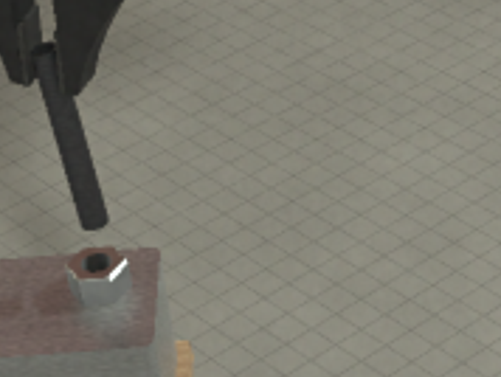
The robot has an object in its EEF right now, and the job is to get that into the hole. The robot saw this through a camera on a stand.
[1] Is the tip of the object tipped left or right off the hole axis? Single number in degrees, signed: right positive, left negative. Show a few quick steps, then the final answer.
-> Tip at [95, 222]
30 mm back along its center line: [64, 116]
If it were straight, that would be at [75, 118]
The difference has a component of 10.4 px left
At about 4.31 px/mm, that's 10.4 / 4.31 = 2.4 mm
Its back end leans asin(2.4 / 30) = 5° that way, so its tip points right
=> +5

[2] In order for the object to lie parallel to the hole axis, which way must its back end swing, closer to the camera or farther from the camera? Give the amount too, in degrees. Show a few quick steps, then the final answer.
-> Tip at [95, 222]
30 mm back along its center line: [64, 116]
If it were straight, that would be at [75, 118]
The difference has a component of 4.6 px farther from the camera
At about 2.27 px/mm, that's 4.6 / 2.27 = 2.0 mm
Its back end leans asin(2.0 / 30) = 4° that way, so its tip points closer to the camera
=> Closer, 4 degrees
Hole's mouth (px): [96, 262]
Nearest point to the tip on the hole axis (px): [89, 228]
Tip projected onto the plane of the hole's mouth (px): [101, 257]
